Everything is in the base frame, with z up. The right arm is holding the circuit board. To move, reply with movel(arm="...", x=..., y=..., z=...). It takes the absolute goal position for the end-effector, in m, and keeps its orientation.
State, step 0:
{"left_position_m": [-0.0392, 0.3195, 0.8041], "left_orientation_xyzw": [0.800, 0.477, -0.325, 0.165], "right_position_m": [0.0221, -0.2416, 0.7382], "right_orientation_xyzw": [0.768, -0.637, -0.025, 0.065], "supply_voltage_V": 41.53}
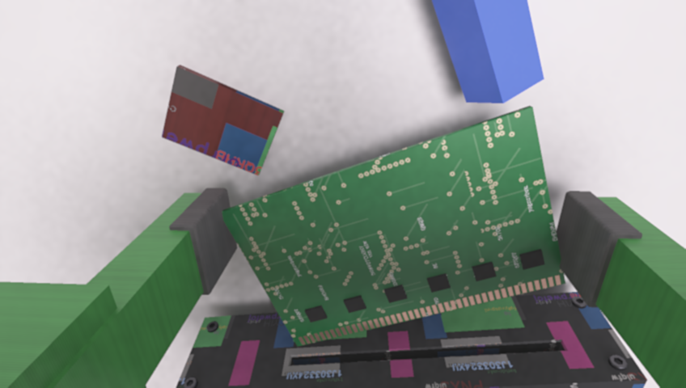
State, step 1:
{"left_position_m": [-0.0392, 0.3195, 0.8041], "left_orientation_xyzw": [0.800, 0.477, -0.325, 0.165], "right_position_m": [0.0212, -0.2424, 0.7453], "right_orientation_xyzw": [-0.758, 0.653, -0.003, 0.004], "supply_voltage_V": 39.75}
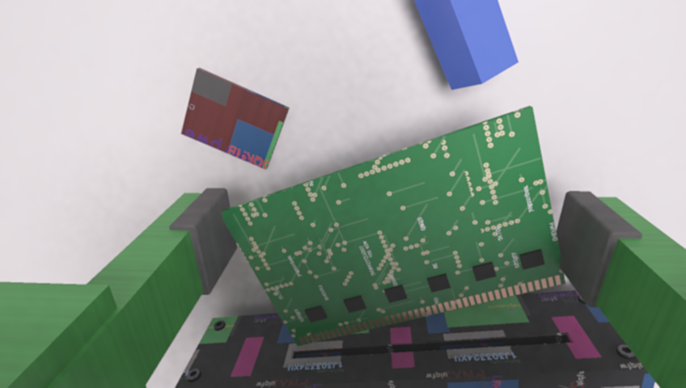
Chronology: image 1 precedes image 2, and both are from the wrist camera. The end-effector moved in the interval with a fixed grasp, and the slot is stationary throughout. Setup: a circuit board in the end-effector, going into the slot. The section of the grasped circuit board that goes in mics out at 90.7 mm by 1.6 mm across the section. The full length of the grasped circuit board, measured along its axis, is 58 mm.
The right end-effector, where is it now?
[0.0212, -0.2424, 0.7453]

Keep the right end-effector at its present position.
movel(arm="right", x=0.0212, y=-0.2424, z=0.7453)
